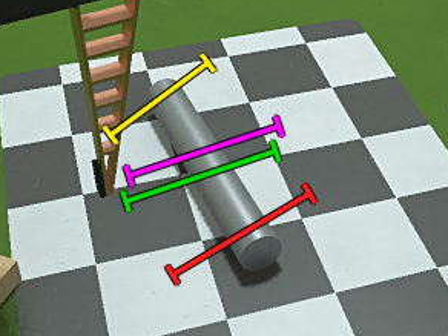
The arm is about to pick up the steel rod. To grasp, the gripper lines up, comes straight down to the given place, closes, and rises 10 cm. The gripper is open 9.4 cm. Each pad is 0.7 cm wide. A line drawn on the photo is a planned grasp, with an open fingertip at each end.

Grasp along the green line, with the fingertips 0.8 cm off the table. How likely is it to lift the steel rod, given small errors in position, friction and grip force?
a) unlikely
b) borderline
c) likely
c
